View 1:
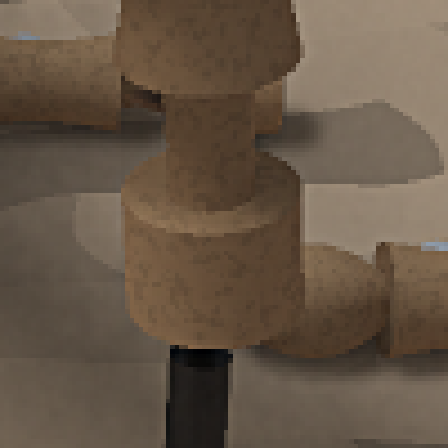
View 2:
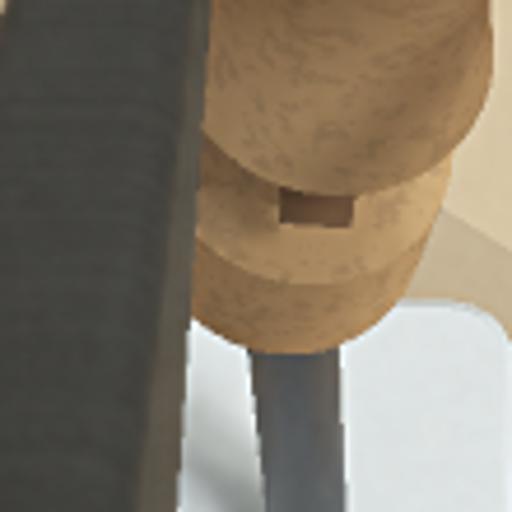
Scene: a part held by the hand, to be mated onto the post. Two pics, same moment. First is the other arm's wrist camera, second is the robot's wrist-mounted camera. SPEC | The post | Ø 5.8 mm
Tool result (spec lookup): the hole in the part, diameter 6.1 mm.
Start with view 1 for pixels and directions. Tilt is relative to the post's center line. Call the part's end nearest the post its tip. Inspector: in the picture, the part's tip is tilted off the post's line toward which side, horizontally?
Right
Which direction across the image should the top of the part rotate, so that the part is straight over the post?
Right
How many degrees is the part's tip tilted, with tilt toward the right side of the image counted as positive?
5°
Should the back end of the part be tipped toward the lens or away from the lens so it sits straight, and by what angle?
Away from the lens, 6°
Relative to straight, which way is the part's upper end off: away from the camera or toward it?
Its upper end is off toward the camera.
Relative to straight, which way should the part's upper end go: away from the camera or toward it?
Its upper end should go away from the camera.
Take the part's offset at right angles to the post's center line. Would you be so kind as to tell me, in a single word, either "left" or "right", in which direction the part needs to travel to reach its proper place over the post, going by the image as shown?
left
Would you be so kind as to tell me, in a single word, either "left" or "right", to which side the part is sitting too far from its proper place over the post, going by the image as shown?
right
